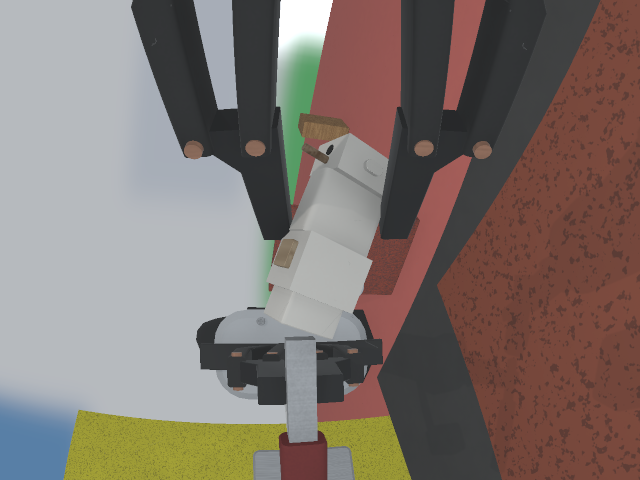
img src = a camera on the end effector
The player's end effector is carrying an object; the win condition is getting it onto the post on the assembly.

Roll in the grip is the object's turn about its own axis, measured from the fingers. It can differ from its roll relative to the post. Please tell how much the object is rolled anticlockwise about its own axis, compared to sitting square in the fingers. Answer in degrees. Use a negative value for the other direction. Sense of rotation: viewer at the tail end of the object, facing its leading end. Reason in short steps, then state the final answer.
Across its leading end, its midline runs from [271, 317] to [321, 334]
Square in the fingers, that would run from [269, 315] to [325, 337]
So it's rolled about 32° anticlockwise
So: 32

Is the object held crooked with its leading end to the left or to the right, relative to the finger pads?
left

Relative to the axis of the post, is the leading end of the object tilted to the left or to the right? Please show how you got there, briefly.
Leading end at [297, 326]
50 mm back along its center line: [353, 177]
If it were straight, that would be at [296, 162]
The difference has a component of 57.7 px to the right
At about 3.16 px/mm, that's 57.7 / 3.16 = 18.3 mm
Its tail end leans asin(18.3 / 50) = 21° that way, so its leading end points to the left
So: left

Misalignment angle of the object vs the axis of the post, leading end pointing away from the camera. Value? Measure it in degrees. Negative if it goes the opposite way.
-5

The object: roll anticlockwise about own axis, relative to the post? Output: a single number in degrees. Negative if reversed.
20

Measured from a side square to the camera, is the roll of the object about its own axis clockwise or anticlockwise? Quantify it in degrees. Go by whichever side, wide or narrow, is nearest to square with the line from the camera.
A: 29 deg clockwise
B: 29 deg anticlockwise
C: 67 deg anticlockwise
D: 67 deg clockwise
B
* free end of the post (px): [299, 338]
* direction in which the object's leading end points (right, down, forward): [-0.35, 0.92, -0.19]
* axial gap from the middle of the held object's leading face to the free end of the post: 3.9 mm
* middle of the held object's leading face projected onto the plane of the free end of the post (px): [297, 339]
